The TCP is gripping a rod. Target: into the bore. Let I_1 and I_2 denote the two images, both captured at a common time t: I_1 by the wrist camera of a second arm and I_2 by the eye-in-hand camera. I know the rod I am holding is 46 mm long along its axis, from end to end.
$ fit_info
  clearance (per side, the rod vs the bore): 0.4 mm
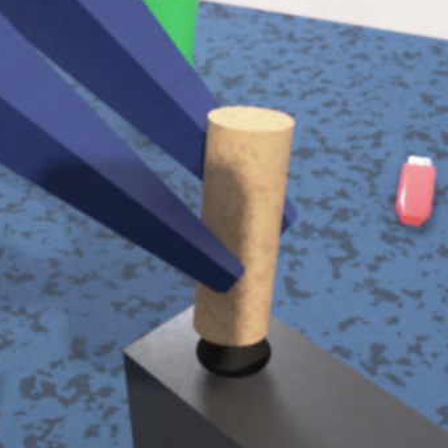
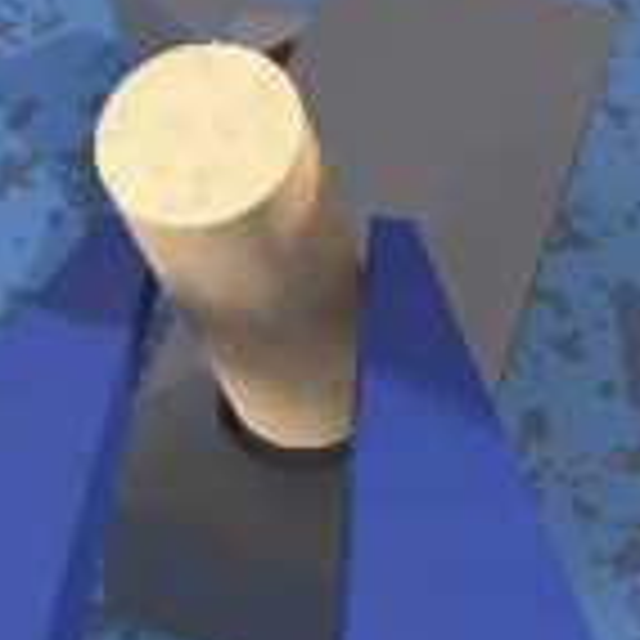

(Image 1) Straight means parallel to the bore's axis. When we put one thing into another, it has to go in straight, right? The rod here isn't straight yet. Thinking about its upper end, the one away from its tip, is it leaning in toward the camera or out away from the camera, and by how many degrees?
Out away from the camera, 14 degrees.
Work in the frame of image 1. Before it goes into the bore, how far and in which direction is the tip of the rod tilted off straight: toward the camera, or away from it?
14° toward the camera
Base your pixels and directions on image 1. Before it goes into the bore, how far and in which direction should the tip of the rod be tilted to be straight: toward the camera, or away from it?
14° away from the camera
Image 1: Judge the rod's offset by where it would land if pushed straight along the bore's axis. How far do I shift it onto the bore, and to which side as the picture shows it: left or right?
0.9 mm to the right
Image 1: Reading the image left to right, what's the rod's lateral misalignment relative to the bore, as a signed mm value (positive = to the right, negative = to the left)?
-0.9 mm
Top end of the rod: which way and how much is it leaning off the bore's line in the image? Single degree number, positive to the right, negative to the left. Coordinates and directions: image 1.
4°
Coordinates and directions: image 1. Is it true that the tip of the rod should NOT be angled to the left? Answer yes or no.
yes
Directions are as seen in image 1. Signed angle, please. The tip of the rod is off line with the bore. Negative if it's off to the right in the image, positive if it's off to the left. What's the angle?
4°
